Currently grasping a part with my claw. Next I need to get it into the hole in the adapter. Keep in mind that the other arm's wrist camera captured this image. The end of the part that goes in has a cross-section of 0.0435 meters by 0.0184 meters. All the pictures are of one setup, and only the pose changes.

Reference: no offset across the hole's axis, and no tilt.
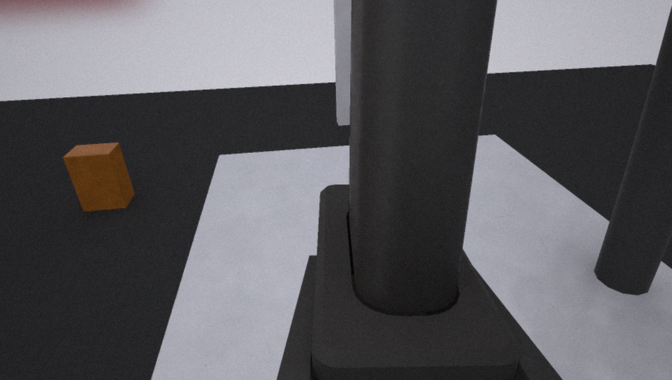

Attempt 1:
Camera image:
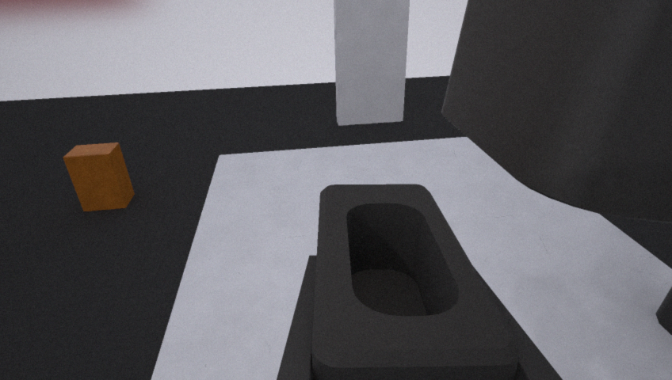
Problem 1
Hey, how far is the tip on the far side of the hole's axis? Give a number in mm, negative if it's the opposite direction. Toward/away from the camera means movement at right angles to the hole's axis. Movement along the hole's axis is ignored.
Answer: -16.4
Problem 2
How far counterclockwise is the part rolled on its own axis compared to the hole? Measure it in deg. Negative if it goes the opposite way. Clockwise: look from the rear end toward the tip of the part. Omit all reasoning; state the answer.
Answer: 0
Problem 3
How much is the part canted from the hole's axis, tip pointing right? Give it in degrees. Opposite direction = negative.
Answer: -7

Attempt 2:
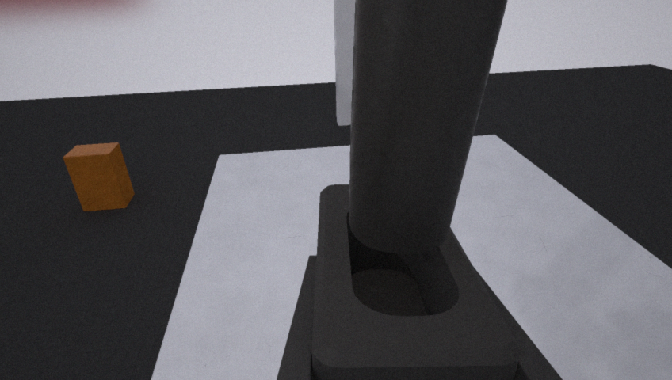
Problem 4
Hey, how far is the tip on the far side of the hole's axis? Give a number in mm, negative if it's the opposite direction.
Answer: 4.5
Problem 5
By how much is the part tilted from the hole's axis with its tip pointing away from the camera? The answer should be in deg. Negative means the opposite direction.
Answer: 15
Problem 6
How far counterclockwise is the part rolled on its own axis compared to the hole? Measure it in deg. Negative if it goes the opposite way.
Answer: -3
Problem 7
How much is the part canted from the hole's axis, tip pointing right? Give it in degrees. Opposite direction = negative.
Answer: -3

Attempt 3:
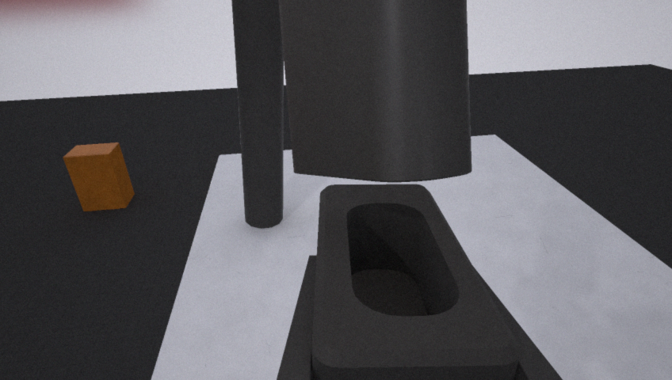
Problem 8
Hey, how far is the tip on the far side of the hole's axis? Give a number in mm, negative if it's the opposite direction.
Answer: -0.9
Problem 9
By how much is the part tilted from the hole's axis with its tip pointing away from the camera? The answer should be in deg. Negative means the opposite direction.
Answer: -15
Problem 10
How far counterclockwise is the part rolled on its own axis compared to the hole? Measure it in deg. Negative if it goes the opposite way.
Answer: 31
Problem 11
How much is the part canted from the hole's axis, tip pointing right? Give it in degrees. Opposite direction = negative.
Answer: 6

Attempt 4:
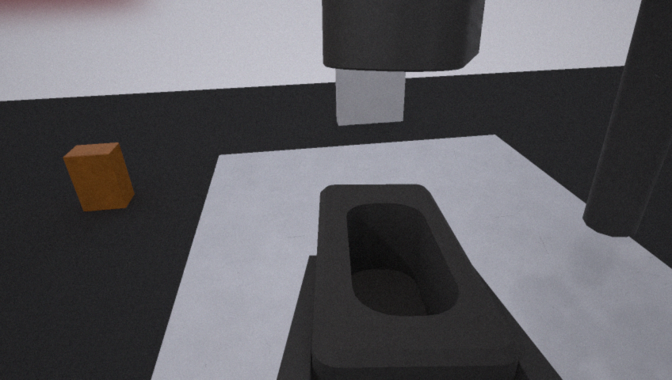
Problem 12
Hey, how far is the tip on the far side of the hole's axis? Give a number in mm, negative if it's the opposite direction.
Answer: -7.7
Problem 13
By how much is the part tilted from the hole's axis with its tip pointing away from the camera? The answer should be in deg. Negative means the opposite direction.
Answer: -1
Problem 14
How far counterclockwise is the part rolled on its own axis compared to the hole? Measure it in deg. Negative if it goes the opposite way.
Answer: -22
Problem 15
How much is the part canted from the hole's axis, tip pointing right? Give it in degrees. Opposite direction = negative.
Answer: 0

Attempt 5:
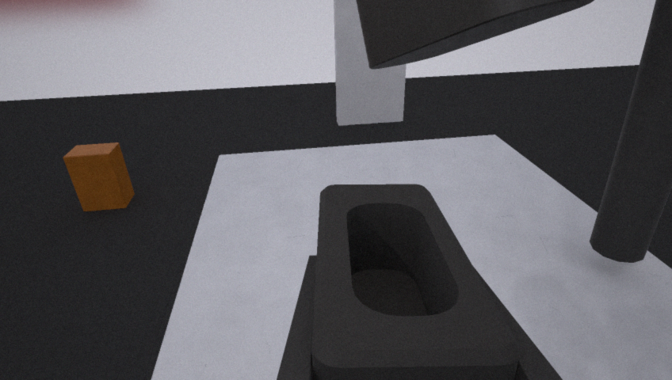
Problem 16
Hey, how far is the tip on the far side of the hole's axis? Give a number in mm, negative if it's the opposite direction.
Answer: 2.2
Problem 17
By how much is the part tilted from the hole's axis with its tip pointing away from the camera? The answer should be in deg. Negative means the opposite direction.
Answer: -9
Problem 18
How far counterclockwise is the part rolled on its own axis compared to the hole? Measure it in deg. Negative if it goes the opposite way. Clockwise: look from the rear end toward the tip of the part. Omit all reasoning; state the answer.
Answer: 27
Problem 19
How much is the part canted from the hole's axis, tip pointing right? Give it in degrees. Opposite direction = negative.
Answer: 15
